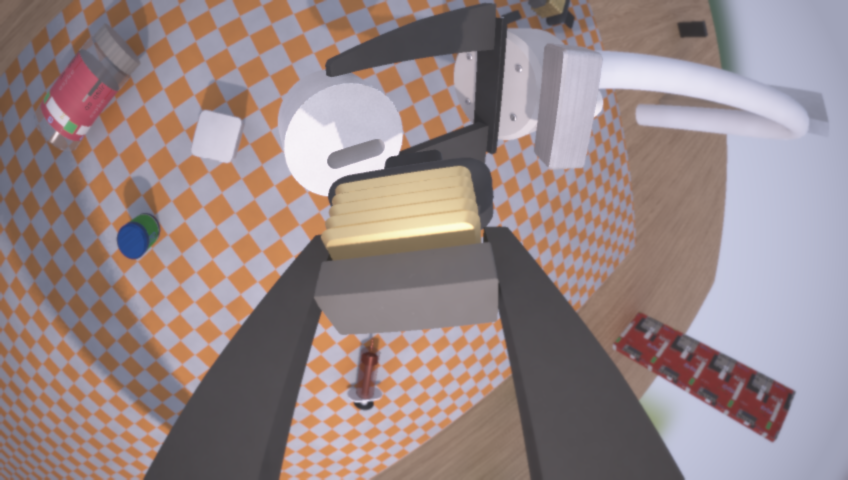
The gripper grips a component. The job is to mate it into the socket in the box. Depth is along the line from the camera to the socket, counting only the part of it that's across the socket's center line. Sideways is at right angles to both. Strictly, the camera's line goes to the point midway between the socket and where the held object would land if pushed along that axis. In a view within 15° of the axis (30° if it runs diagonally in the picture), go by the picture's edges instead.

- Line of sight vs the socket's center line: 29.7°
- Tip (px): (413, 158)
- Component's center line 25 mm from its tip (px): (412, 194)
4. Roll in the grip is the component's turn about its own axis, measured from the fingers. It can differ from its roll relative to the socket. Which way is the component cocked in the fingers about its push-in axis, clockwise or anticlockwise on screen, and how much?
anticlockwise, 6.6°
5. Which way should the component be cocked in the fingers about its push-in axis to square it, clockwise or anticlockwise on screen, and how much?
clockwise, 6.6°
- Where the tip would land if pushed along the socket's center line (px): (396, 141)
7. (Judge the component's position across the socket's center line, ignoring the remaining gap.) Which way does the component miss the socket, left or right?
right
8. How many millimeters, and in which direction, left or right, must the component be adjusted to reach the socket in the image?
17 mm, left
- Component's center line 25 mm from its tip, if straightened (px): (443, 187)
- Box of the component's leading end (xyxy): [385, 148, 441, 167]
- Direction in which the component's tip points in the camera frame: [-0.02, -0.70, 0.71]
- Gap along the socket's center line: 19 mm
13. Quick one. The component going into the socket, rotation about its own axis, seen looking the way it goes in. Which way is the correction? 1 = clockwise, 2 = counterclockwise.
1
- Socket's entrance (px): (356, 153)
